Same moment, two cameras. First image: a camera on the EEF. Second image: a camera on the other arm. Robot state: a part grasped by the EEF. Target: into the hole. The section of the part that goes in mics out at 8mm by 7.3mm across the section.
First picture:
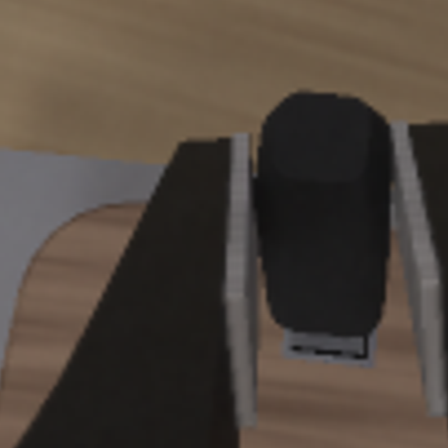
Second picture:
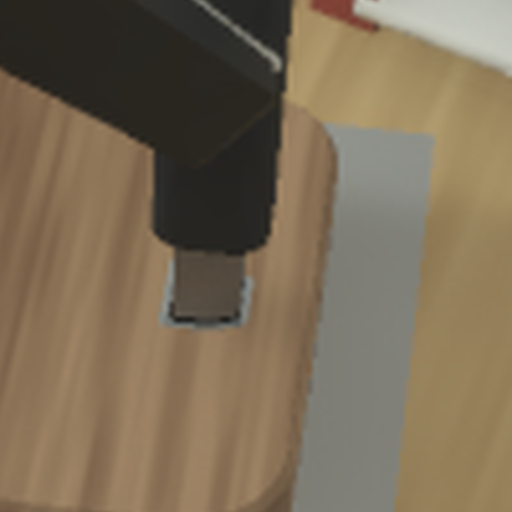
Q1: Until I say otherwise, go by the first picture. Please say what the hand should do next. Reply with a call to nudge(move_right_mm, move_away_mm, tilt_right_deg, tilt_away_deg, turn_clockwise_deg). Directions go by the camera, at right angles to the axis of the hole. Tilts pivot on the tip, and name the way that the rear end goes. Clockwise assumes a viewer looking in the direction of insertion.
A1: nudge(0.1, -0.2, 0, 0, 0)
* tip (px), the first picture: [330, 319]
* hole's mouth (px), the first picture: [331, 321]
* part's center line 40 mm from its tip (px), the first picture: [323, 165]
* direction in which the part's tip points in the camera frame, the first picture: [0.08, 0.51, 0.86]
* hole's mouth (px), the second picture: [207, 297]
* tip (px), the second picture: [208, 295]
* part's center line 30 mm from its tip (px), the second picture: [221, 81]
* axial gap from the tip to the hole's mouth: 0.2 mm
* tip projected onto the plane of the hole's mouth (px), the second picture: [208, 296]
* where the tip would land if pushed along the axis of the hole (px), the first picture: [330, 319]

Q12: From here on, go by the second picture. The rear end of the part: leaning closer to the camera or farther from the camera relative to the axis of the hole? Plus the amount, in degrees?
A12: 0 deg

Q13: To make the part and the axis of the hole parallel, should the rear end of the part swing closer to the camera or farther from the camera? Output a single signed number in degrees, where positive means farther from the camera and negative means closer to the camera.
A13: 0
